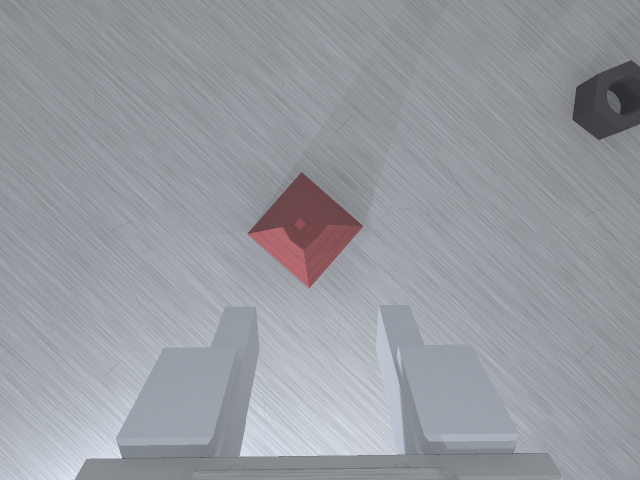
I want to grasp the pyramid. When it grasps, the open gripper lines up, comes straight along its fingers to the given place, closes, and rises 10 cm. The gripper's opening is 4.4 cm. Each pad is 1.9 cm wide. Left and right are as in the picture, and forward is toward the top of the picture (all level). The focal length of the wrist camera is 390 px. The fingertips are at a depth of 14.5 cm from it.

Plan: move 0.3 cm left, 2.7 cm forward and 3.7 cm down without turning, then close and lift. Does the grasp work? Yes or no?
No
